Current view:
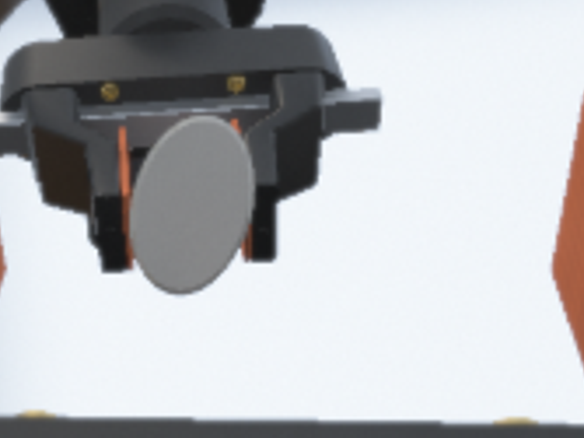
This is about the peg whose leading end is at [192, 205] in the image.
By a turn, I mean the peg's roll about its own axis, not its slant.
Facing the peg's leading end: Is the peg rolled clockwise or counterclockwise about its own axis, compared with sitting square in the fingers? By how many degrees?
clockwise, 17.9°

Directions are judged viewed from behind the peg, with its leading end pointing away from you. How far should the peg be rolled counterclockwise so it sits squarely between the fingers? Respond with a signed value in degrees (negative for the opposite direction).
-17.9

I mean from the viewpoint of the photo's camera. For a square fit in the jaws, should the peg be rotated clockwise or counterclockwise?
counterclockwise
